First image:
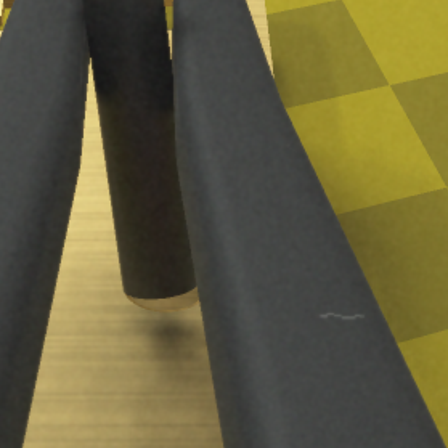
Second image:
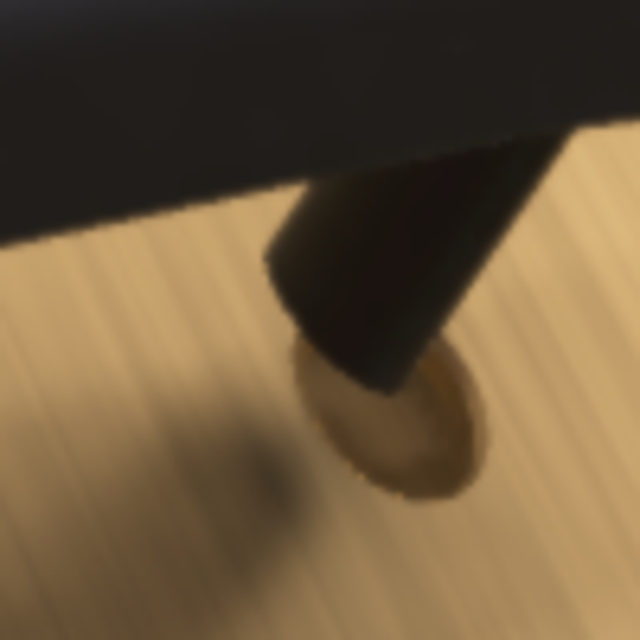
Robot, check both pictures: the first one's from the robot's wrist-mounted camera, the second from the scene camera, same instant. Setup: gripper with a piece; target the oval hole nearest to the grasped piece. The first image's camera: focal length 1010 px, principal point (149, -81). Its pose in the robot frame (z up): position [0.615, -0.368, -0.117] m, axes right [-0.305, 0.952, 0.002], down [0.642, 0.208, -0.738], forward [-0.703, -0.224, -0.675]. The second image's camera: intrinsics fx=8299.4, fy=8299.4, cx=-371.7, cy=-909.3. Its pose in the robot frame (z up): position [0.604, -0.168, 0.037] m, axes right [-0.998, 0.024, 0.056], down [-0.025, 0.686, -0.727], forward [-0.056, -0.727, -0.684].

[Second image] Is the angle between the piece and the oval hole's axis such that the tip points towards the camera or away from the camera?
towards
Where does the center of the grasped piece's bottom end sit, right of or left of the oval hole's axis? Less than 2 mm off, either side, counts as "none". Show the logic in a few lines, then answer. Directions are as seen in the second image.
Tip at (334, 316), oval hole at (390, 394)
Gap along the axis ≈ 5.4 mm
Pushed straight in, it lands at (320, 395)
Its miss has a component of 68.8 px left
Scale that way ≈ 23.59 px/mm
Offset = 68.8 / 23.59 = 2.9 mm
=> left
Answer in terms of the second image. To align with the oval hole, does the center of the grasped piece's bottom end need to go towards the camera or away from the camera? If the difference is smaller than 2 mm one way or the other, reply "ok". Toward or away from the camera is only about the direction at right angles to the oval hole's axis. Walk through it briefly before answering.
The second image: tip at (334, 316), oval hole at (390, 394)
The first image: tip at (160, 285), oval hole at (166, 284)
Let g be the gap along the axis, d the offset away from the second image's camera, and s the offset to the right in the second image
s ≈ -2.9 mm
In the second image it looks 2.7 mm out along the axis: 0.62 g + 0.78 d + 0.01 s = 2.7
In the first image it looks -0.7 mm across the axis (right is positive): -0.87 d + 0.48 s = -0.7
Solving: g = 5.4 mm, d = -0.8 mm
=> ok
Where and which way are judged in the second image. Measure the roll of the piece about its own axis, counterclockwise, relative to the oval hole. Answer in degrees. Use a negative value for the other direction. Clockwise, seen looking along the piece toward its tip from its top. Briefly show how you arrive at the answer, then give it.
Across its tip, its midline runs from (286, 240) to (383, 394)
Matched to the oval hole, that would run from (286, 240) to (383, 394)
So it's rolled about 0°
=> 0
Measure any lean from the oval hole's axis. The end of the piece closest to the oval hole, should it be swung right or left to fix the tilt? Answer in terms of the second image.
It should be swung right.
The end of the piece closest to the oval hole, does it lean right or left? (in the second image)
It leans left.
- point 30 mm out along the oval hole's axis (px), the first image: (169, 155)
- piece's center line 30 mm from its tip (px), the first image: (132, 68)
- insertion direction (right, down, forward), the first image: [0.00, 0.74, 0.68]
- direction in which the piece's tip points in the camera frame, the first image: [0.12, 0.97, 0.23]
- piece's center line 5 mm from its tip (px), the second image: (393, 228)
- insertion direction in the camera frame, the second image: [-0.06, 0.73, 0.68]
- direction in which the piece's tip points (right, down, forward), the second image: [-0.46, 0.80, 0.38]
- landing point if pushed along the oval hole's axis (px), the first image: (160, 305)
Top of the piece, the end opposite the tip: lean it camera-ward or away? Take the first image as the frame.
Camera-ward
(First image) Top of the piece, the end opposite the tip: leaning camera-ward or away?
Away
